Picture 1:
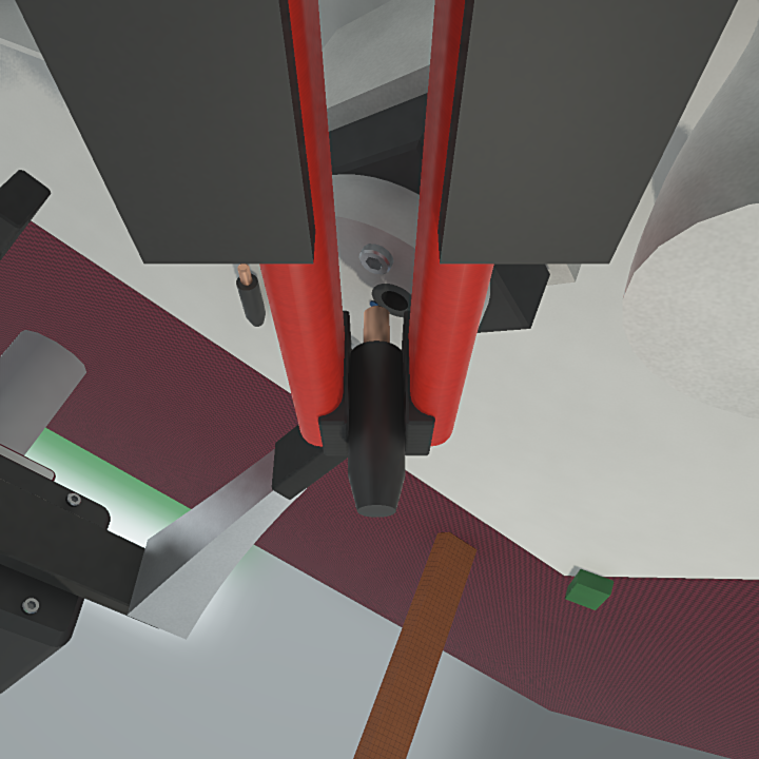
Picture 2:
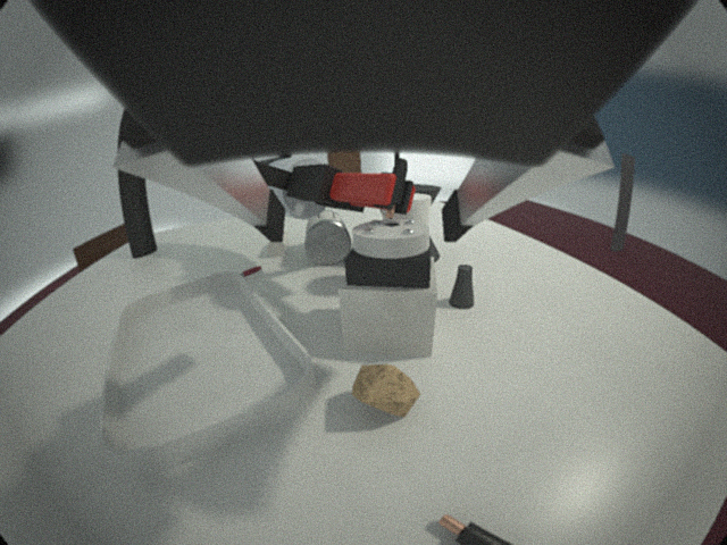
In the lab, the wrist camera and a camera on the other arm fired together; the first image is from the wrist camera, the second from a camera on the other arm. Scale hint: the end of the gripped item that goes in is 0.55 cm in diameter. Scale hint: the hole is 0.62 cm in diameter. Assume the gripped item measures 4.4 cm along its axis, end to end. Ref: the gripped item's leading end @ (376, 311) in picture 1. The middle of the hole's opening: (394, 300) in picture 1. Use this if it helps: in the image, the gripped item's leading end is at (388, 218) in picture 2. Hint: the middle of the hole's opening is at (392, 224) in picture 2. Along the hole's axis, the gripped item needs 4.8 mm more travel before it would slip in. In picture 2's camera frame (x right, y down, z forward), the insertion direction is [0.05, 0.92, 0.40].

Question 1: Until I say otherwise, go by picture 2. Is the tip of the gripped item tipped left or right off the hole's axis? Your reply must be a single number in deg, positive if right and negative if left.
-15
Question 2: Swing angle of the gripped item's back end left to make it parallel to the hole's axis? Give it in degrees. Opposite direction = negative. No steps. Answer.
+15
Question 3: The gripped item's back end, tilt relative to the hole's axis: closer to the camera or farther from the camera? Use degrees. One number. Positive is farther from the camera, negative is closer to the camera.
+17
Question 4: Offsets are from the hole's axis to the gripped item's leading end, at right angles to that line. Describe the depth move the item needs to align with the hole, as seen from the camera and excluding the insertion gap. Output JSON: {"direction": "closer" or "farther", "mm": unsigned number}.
{"direction": "farther", "mm": 0.9}
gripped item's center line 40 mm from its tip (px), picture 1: (376, 491)
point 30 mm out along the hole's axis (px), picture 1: (337, 415)
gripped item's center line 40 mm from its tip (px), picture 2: (401, 164)
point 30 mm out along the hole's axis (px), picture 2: (391, 182)
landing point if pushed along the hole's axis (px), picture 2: (388, 225)
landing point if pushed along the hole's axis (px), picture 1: (385, 294)
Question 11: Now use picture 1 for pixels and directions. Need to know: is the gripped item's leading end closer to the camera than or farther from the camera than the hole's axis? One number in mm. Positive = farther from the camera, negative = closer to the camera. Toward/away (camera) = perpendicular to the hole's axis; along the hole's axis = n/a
-0.6
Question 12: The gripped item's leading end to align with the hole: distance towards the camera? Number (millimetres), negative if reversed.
-0.6
